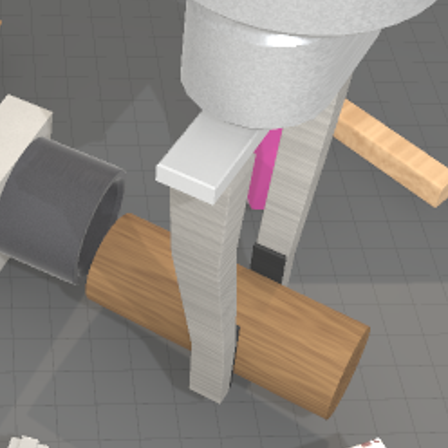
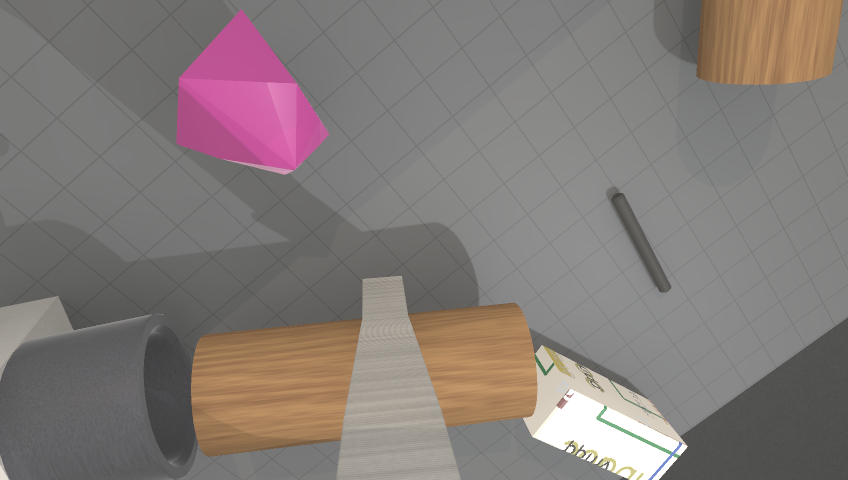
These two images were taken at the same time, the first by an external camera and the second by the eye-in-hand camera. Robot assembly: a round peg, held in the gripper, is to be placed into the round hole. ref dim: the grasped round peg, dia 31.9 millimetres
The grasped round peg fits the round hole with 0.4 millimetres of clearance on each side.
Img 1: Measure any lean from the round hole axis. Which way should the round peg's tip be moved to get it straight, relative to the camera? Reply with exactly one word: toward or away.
toward
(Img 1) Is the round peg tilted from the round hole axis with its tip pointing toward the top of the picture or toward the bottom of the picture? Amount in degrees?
3 degrees up
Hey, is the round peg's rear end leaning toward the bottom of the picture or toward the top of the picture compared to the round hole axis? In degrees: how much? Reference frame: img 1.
3 degrees down
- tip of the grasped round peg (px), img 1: (110, 256)
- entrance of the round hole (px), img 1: (101, 227)
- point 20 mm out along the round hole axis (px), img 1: (155, 250)
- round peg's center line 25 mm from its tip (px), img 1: (176, 288)
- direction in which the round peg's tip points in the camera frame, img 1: [-0.86, -0.39, 0.34]
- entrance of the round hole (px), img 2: (172, 393)
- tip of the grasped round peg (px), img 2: (208, 394)
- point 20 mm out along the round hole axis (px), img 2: (250, 376)
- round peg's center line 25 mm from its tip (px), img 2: (302, 383)
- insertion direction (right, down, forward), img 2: [-0.97, 0.20, -0.11]
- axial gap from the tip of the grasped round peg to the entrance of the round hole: 6.8 mm
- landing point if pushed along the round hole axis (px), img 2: (182, 399)
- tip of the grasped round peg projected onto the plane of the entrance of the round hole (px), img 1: (92, 248)
